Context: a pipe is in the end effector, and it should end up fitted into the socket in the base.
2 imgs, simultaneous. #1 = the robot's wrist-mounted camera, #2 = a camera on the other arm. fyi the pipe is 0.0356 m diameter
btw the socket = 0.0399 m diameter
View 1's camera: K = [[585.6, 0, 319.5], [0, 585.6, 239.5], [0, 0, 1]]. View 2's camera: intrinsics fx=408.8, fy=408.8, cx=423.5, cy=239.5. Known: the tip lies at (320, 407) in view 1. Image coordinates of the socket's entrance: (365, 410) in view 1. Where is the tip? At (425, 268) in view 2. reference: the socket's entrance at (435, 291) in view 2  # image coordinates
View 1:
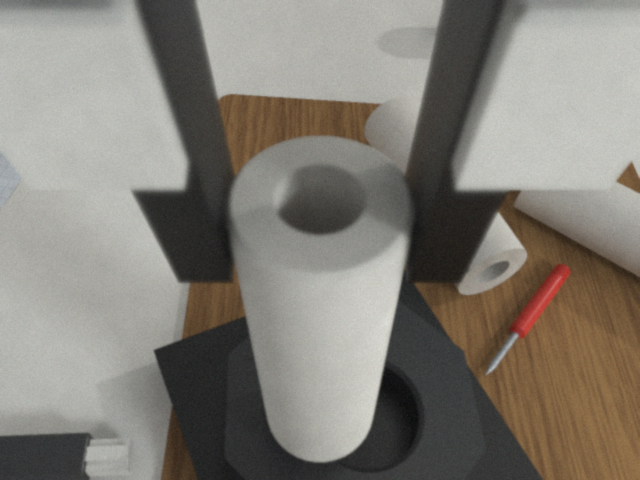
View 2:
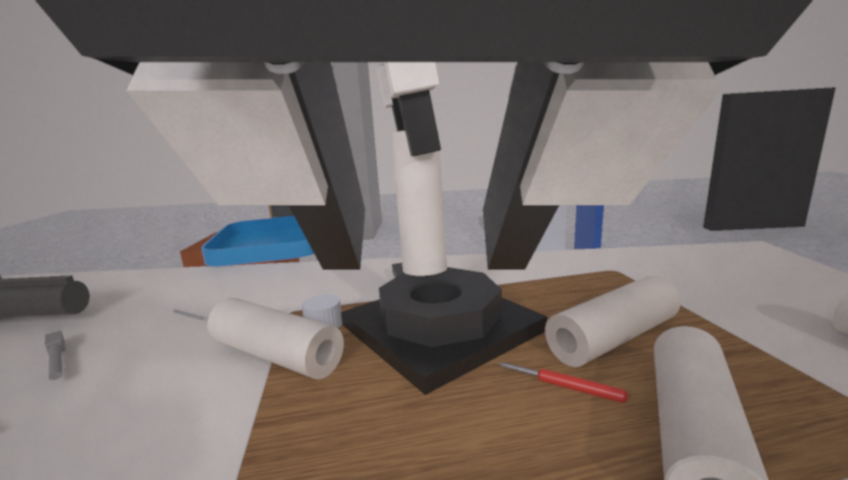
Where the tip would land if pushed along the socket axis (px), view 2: (425, 283)
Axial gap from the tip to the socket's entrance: 12.6 mm
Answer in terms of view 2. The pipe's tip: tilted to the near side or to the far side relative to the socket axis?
Near side
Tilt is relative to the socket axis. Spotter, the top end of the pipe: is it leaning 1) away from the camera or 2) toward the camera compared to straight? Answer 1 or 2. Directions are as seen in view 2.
1
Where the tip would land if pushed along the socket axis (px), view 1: (316, 420)
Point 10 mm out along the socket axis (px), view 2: (434, 279)
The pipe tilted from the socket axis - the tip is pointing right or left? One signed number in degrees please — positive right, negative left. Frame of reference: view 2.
1
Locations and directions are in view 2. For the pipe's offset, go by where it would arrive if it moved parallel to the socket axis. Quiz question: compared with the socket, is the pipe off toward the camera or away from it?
Away from it
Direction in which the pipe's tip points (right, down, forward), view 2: [0.07, 0.98, 0.20]
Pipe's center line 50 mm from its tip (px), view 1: (320, 339)
